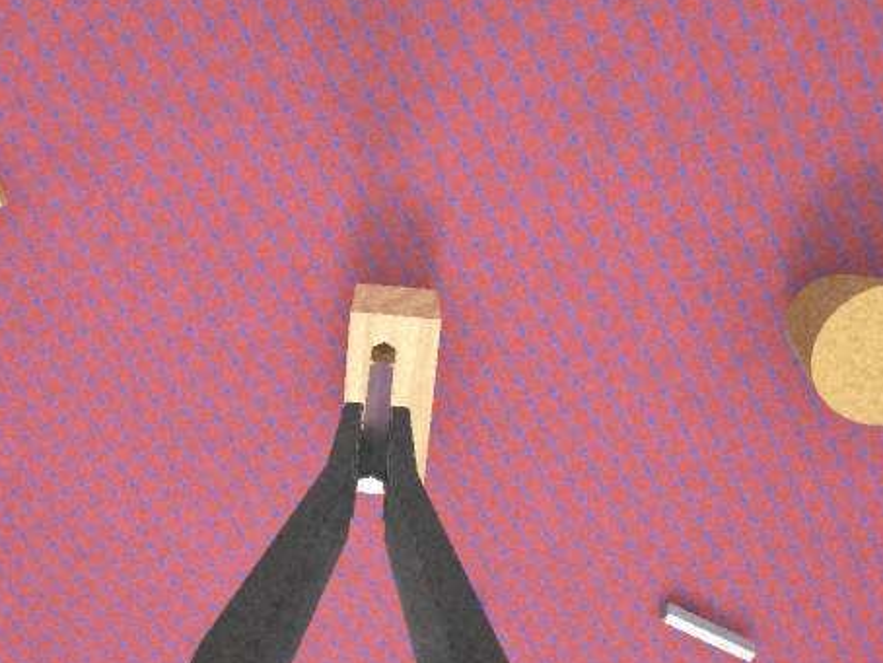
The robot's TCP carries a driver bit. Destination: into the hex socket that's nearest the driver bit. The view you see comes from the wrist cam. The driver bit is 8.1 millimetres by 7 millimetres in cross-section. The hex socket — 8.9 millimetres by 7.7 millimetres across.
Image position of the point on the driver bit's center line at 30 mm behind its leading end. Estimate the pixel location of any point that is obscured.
[372, 458]

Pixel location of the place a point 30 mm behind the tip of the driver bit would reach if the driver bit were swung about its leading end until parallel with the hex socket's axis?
[377, 424]

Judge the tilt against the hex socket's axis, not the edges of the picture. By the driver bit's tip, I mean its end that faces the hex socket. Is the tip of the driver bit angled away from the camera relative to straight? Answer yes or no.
no

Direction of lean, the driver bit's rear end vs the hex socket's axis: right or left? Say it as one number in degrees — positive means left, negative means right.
1

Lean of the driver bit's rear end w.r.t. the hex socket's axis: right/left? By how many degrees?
Left, 1 deg

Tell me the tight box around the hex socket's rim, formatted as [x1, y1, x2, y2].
[371, 342, 396, 367]

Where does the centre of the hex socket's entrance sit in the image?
[383, 355]

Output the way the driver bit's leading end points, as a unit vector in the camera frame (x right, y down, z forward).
[0.09, -0.57, 0.82]

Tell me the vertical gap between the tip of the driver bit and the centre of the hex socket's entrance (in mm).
16.2 mm

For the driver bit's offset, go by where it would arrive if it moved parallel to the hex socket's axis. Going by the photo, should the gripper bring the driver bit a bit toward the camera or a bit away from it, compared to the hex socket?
A bit away from the camera, 3.0 mm.

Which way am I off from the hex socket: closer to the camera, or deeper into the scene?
Closer to the camera.

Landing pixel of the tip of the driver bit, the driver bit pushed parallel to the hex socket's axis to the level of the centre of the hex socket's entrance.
[383, 346]

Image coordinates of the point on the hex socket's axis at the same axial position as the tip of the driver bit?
[381, 379]

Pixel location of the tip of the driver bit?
[381, 369]
